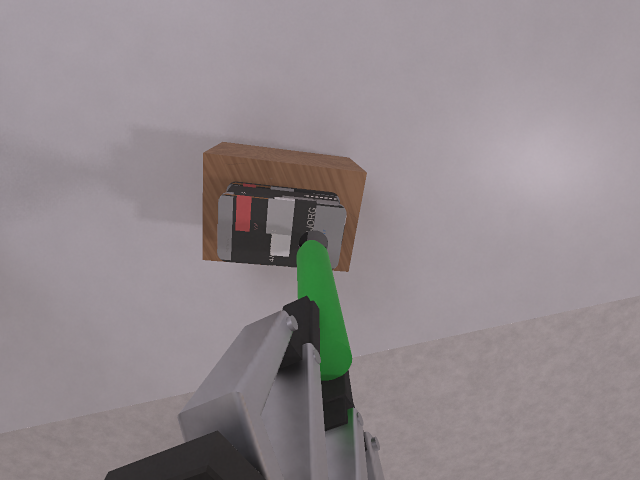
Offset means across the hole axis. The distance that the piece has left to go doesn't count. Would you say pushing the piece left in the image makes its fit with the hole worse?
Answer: Yes
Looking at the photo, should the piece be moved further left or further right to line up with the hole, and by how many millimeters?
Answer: Further right, 1.9 mm
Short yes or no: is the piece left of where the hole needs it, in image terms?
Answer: Yes
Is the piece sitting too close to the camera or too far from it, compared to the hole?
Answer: Too close
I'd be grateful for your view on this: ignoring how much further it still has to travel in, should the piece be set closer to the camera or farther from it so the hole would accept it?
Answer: farther
